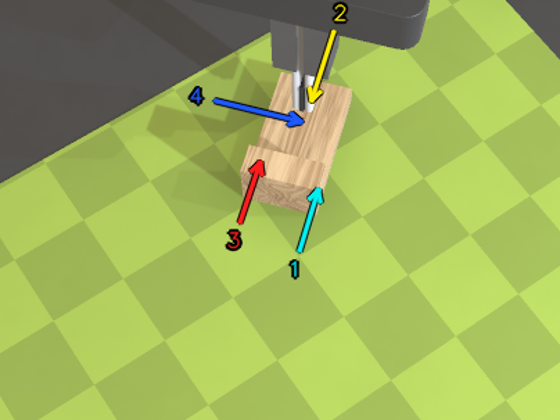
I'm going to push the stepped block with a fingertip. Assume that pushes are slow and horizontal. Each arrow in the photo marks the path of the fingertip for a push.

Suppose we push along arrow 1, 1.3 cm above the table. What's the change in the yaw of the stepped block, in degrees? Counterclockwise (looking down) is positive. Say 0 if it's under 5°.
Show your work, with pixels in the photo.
The push goes from [299, 250] to [318, 189].
In the photo, it goes mostly up.
The center of mass is at [294, 150].
The push's line passes right of the center of mass.
Pushing up, right of the center of mass, turns it counterclockwise.
Answer: 14
